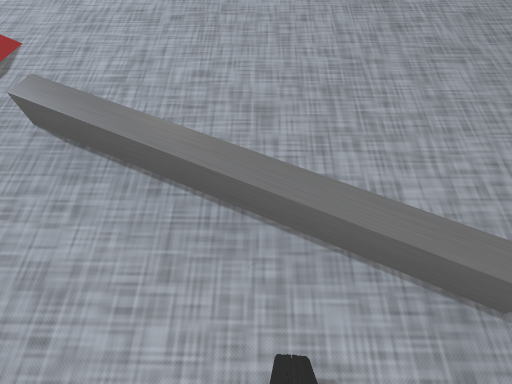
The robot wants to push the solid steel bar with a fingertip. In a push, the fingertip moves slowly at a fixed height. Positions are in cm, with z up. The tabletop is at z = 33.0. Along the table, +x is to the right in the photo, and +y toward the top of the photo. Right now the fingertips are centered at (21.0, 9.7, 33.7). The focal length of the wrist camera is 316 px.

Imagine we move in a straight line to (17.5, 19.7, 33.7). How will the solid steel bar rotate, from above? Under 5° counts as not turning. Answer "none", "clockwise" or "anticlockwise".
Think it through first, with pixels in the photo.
The push goes from (291, 360) to (214, 146).
In the photo, it goes mostly up.
The center of mass is at (228, 173). Projected to the push's height, it's at (229, 179).
The push's line passes through the center of mass.
Pushing up, through the center of mass, slides it with almost no turn.
Answer: none
